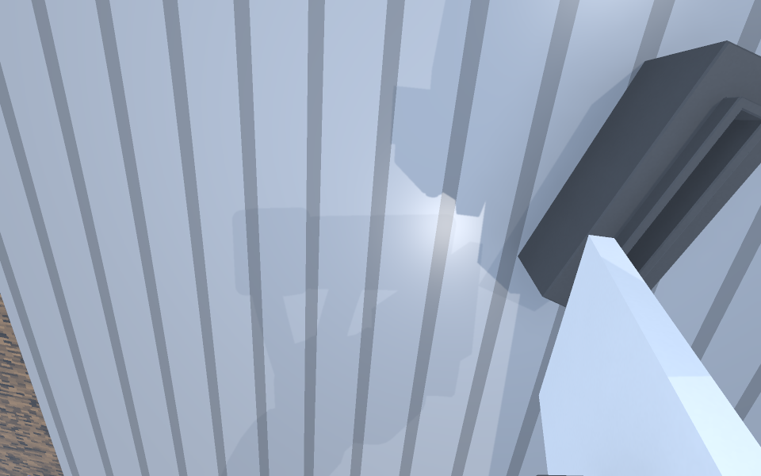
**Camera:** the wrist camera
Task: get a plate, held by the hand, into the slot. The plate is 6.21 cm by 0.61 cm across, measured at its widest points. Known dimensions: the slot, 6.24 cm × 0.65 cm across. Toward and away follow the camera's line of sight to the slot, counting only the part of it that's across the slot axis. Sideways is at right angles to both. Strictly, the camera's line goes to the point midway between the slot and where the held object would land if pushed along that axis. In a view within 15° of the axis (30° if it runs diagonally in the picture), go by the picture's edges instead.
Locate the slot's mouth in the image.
(669, 218)
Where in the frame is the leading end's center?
(571, 326)
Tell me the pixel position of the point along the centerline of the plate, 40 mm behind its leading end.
(604, 447)
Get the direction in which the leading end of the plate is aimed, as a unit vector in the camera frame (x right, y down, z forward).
[0.31, -0.40, 0.86]
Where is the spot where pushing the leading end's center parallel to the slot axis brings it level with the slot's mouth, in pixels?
(560, 309)
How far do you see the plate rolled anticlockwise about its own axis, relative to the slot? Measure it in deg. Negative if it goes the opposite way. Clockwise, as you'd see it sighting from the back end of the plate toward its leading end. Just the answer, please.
21
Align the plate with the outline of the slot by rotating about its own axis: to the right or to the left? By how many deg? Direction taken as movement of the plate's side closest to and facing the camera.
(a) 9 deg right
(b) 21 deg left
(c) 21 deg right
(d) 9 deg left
c
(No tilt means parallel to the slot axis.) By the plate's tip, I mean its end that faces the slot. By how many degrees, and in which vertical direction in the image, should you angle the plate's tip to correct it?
10° down
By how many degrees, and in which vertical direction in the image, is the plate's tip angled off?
10° up
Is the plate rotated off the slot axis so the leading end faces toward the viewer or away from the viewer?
away
